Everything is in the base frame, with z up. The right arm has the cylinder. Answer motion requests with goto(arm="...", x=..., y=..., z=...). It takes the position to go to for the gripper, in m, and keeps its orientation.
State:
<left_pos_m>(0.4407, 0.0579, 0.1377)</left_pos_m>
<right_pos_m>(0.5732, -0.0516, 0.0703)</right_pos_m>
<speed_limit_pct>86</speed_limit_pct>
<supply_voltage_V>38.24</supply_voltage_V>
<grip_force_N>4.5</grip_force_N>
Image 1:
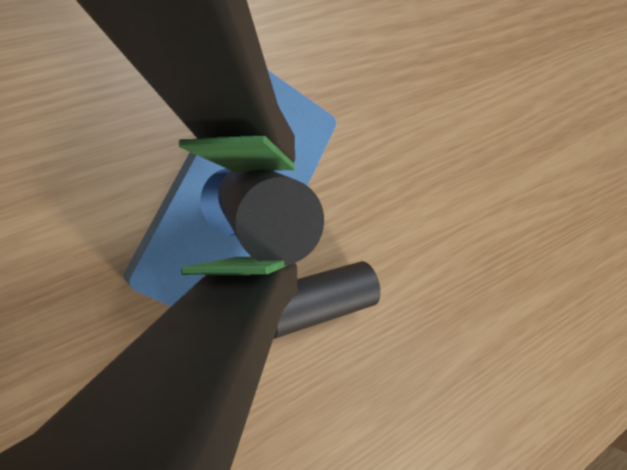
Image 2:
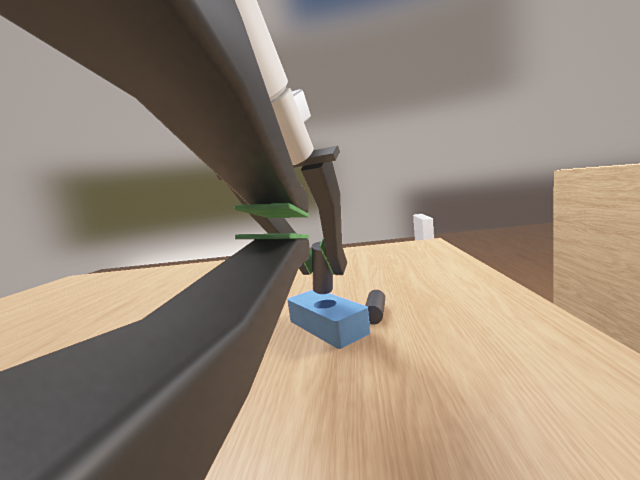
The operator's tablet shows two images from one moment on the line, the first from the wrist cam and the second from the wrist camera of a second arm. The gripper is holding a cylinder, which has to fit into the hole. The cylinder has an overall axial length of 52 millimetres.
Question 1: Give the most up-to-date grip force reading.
4.5 N
